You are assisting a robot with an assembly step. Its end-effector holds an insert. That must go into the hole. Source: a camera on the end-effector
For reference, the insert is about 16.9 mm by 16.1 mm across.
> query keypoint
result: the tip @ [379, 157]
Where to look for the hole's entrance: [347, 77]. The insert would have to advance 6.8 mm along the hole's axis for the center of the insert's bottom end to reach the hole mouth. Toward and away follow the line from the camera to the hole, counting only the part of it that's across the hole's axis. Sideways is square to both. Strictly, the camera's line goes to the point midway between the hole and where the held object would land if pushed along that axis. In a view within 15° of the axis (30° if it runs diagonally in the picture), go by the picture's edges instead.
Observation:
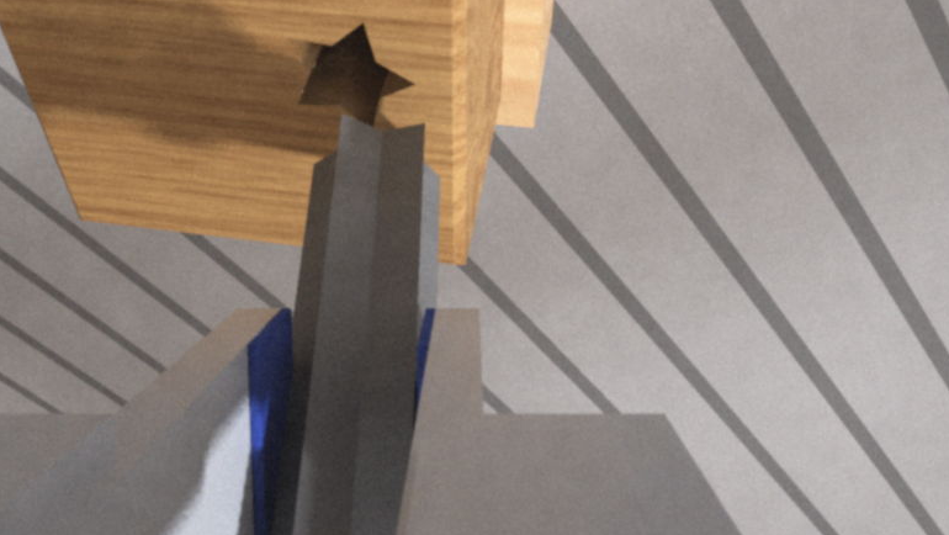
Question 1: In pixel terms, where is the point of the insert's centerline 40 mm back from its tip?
[357, 435]
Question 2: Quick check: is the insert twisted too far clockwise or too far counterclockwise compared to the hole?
clockwise
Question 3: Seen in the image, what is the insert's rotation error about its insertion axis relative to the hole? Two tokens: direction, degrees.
clockwise 27
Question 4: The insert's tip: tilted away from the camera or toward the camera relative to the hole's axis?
Toward
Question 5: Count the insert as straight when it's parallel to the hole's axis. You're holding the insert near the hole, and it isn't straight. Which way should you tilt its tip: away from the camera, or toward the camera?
away
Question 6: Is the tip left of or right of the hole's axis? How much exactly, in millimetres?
Right, 7 mm
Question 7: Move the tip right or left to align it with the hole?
Left
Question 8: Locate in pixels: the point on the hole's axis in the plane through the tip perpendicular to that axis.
[334, 110]
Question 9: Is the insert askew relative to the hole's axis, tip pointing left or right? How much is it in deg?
Left, 10°
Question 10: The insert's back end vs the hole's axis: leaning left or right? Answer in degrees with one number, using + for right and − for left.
10
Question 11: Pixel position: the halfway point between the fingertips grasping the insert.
[360, 404]
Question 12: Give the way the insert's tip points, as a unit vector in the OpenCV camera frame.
[0.00, -0.80, 0.60]
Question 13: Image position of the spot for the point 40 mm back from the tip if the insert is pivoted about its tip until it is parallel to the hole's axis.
[294, 411]
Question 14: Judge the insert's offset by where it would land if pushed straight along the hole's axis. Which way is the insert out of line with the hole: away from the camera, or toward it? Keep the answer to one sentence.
It is out of line away from the camera.
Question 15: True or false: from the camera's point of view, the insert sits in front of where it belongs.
False
